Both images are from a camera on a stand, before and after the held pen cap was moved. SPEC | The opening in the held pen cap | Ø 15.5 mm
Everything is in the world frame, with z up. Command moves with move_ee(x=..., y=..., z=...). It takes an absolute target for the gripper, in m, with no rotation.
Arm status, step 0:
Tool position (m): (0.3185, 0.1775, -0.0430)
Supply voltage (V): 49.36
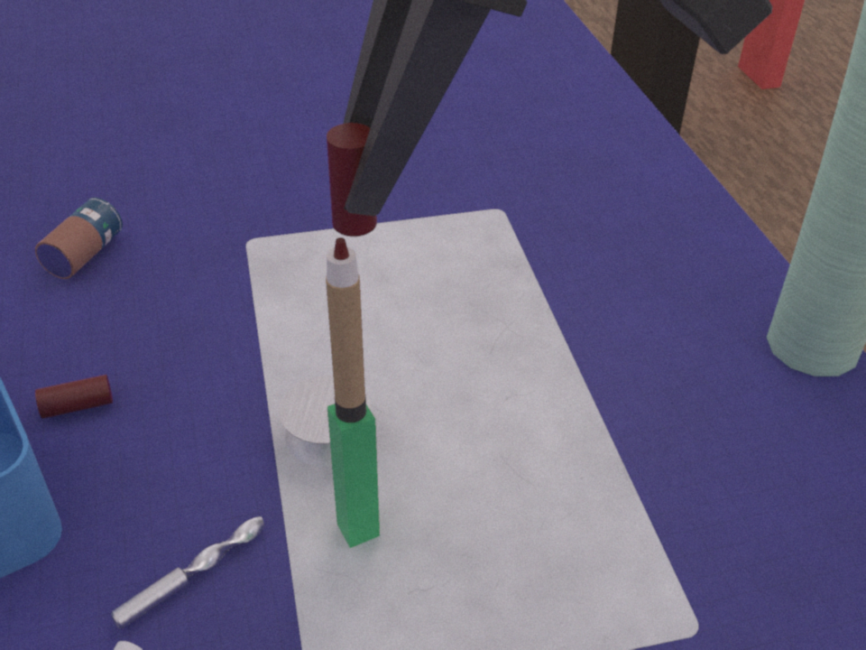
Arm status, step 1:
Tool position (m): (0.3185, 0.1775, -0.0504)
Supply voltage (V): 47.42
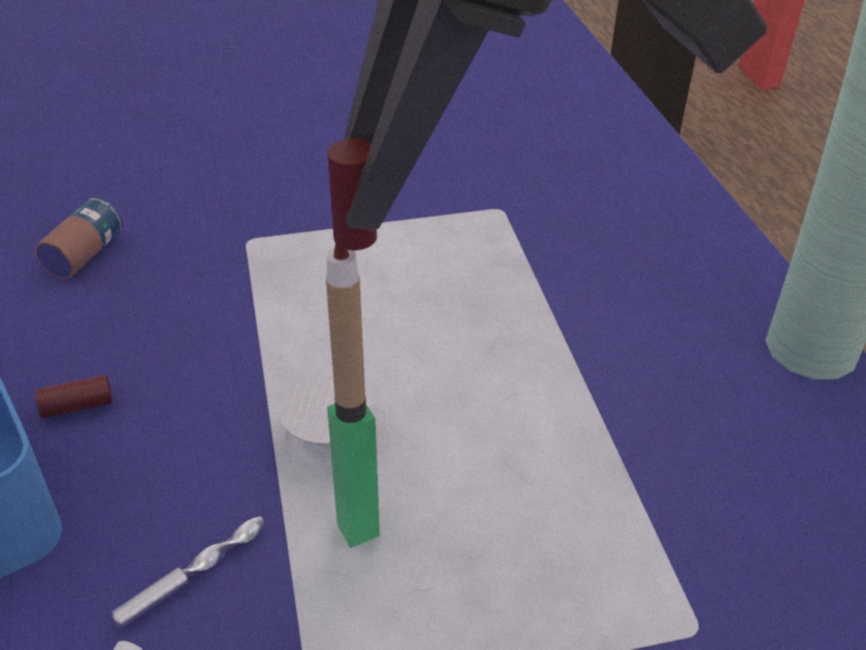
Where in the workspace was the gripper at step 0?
(0.3185, 0.1775, -0.0430)

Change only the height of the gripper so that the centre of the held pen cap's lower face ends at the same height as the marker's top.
move_ee(x=0.3185, y=0.1775, z=-0.0506)
